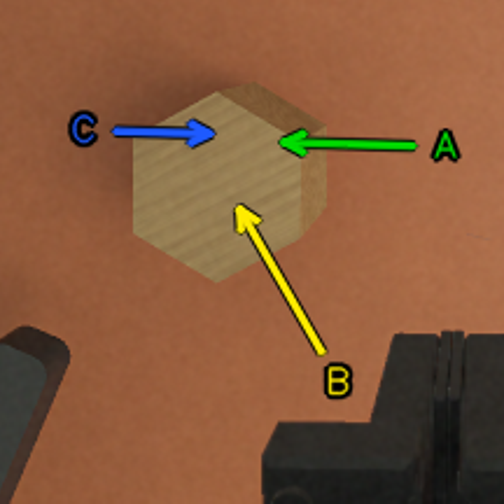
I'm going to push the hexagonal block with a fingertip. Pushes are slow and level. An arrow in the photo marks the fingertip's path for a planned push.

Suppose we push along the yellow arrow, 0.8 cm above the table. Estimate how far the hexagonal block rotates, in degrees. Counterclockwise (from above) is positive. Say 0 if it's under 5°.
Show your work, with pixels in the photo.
The push goes from (321, 352) to (239, 209).
In the photo, it goes mostly up.
The center of mass is at (237, 175). Projected to the push's height, it's at (248, 168).
The push's line passes left of the center of mass.
Pushing up, left of the center of mass, turns it clockwise.
Answer: -29
